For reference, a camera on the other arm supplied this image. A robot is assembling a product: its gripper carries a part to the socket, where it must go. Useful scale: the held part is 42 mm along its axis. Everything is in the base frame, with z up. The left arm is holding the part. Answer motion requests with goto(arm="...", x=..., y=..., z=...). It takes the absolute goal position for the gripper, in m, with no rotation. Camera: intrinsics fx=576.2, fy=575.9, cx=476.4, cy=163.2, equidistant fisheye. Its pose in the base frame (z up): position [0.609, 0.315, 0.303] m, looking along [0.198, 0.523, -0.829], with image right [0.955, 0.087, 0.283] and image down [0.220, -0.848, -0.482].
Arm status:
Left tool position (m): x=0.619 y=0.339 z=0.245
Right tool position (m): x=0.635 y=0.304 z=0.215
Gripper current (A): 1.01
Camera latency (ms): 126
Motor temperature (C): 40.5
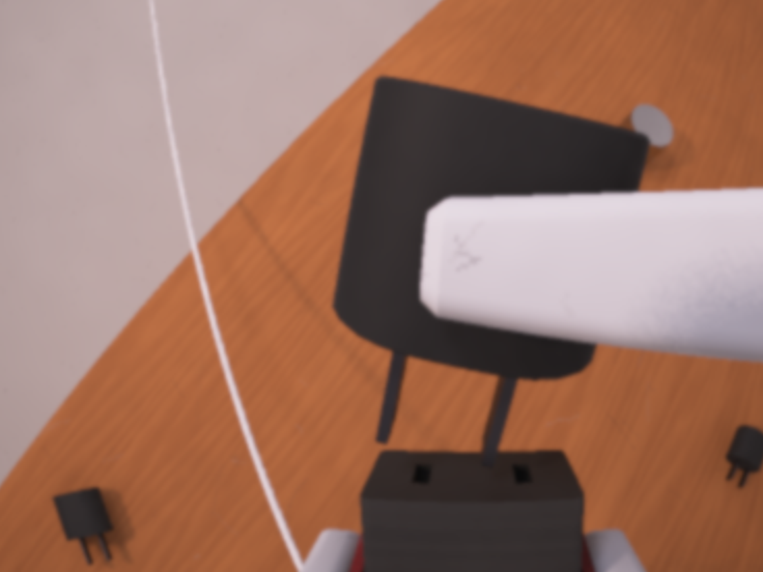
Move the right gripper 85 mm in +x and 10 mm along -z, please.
goto(arm="right", x=0.720, y=0.304, z=0.205)

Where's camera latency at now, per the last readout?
126 ms
